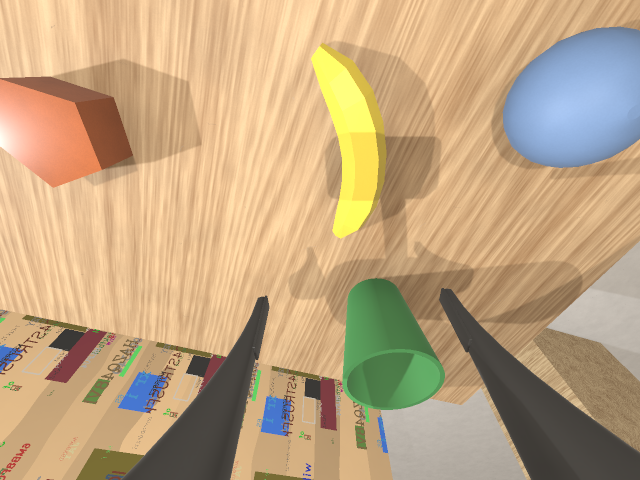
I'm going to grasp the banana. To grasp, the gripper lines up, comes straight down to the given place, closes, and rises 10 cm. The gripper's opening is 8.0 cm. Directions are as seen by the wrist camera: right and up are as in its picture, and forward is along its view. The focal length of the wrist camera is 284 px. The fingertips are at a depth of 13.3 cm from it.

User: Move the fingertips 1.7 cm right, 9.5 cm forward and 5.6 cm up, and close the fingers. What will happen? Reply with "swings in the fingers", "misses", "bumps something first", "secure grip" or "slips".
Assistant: secure grip

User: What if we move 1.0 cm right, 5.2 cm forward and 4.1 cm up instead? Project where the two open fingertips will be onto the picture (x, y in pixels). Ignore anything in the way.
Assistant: (298, 221) and (421, 214)

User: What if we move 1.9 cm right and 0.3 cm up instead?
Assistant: (307, 294) and (480, 286)

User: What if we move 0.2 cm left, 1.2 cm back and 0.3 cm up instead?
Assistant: (259, 300) and (448, 292)

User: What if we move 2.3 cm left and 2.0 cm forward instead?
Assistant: (232, 293) and (380, 286)

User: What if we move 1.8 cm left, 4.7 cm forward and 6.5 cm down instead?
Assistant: (253, 388) and (379, 383)

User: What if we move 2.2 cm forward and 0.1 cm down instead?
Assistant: (275, 294) and (422, 288)

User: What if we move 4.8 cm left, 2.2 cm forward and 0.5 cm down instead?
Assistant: (187, 302) and (333, 295)

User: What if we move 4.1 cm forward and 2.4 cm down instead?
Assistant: (280, 325) and (411, 320)
